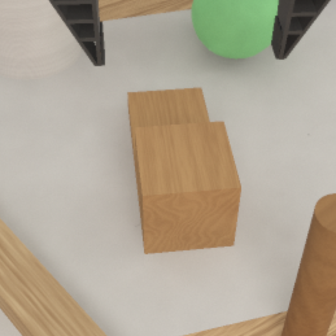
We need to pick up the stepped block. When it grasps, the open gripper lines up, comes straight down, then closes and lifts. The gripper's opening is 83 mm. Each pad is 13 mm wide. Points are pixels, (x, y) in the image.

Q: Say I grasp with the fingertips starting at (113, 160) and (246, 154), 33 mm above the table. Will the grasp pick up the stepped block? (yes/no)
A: yes
